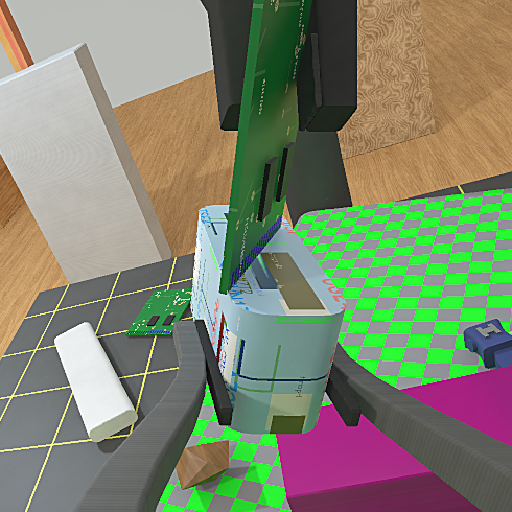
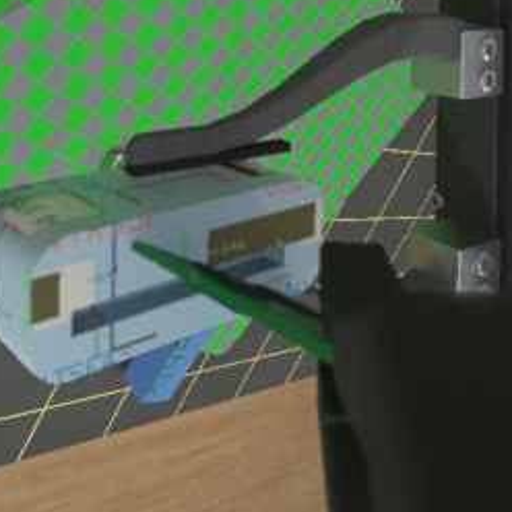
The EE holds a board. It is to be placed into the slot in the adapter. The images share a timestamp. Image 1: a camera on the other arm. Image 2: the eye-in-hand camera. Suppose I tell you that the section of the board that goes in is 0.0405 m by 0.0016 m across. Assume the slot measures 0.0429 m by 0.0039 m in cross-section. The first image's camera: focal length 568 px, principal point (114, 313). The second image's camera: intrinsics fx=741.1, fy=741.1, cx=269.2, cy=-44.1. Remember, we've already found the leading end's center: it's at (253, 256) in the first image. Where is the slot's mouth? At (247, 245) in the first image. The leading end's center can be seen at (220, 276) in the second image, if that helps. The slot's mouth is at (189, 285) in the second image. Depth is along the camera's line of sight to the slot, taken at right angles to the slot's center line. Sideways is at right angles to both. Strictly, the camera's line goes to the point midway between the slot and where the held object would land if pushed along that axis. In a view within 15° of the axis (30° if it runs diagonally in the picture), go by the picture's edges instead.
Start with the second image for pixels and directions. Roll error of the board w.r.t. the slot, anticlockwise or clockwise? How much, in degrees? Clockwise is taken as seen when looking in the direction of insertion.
clockwise, 29°

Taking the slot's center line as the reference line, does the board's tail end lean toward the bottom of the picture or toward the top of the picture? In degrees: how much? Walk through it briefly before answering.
Leading end at (220, 276)
20 mm back along its center line: (300, 319)
If it were straight, that would be at (300, 319)
The difference has a component of 0.0 px toward the bottom of the picture
At about 7.13 px/mm, that's 0.0 / 7.13 = 0.0 mm
Its tail end leans asin(0.0 / 20) = 0° that way
=> 0°

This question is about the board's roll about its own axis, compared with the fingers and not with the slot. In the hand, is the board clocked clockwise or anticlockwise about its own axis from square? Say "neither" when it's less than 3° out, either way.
clockwise

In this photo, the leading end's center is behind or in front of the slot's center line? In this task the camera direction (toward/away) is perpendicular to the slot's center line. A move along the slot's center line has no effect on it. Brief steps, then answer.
The second image: leading end at (220, 276), slot at (189, 285)
The first image: leading end at (253, 256), slot at (247, 245)
Let g be the gap along the axis, d the offset away from the second image's camera, and s the offset downward in the second image
s ≈ -3.6 mm
In the second image it looks 3.8 mm out along the axis: 0.66 g + 0.75 d + 0.01 s = 3.8
In the first image it looks -2.2 mm out along the axis: 0.92 g - 0.36 d + 0.13 s = -2.2
Solving: g = 0.1 mm, d = 5.0 mm
=> behind

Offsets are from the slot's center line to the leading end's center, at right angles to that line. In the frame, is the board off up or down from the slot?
up

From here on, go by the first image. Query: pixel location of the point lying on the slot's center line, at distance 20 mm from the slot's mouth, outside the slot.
(260, 157)

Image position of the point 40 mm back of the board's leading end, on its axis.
(283, 56)

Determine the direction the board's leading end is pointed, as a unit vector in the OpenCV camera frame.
[-0.01, 0.87, 0.50]

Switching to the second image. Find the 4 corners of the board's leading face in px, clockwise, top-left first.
(134, 238), (295, 298), (292, 307), (129, 248)

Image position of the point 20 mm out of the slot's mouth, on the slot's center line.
(269, 331)

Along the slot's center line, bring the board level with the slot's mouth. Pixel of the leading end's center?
(219, 275)

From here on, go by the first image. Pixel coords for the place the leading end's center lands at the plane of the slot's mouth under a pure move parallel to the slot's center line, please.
(253, 257)
